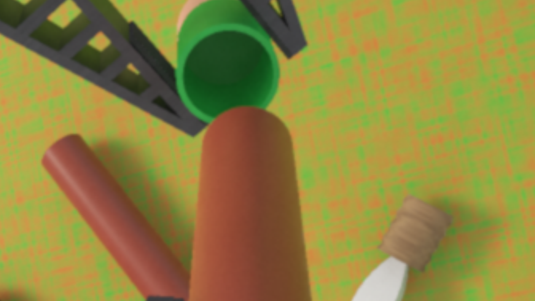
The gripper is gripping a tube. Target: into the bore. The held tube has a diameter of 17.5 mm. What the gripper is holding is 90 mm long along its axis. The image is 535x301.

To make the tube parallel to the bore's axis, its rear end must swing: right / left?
Right

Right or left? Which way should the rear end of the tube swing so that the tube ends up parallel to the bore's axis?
Right

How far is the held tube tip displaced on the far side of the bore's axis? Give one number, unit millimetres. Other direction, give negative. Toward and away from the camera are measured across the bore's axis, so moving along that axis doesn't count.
12

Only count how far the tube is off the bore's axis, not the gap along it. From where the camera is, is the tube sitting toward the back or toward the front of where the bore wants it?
back

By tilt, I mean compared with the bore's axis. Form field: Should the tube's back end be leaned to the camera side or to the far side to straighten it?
The back end should be leaned 4° to the camera side.

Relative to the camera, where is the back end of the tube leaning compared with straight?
Away from the camera

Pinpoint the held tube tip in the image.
x=247, y=149

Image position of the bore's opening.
x=228, y=76

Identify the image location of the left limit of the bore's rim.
x=183, y=84

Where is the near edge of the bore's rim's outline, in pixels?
x=220, y=31

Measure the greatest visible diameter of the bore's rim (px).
92

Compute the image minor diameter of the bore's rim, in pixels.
89

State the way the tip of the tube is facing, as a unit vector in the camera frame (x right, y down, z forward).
[0.08, -0.51, 0.86]

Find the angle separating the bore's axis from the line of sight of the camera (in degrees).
15

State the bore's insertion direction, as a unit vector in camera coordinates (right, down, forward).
[0.03, -0.44, 0.90]

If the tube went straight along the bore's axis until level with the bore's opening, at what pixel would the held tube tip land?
x=244, y=133
